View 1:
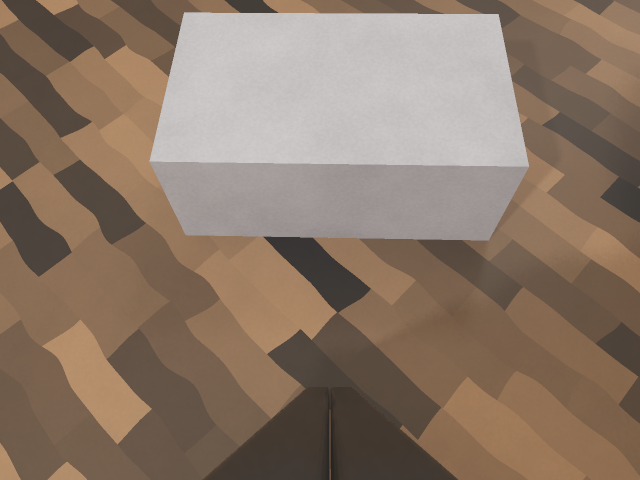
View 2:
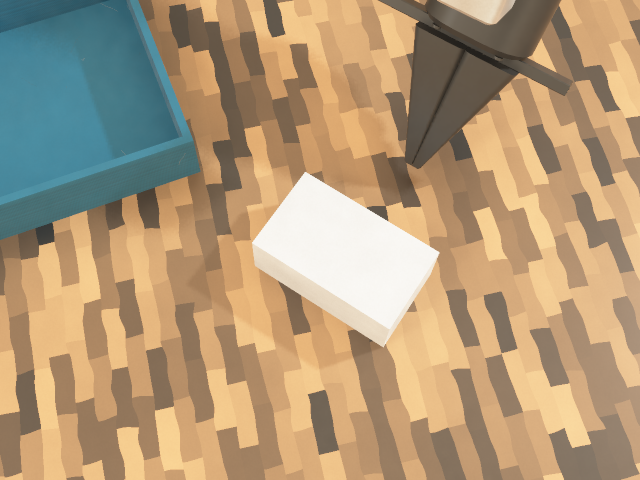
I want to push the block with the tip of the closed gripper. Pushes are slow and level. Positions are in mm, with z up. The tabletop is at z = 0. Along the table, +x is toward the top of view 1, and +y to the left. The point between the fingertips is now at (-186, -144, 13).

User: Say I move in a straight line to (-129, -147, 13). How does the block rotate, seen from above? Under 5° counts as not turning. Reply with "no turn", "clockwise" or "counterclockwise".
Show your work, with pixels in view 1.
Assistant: The push goes from (329, 401) to (339, 173).
In view 1, it goes mostly up.
The center of mass is at (337, 127). Projected to the push's height, it's at (337, 135).
The push's line passes through the center of mass.
Pushing up, through the center of mass, slides it with almost no turn.
Answer: no turn
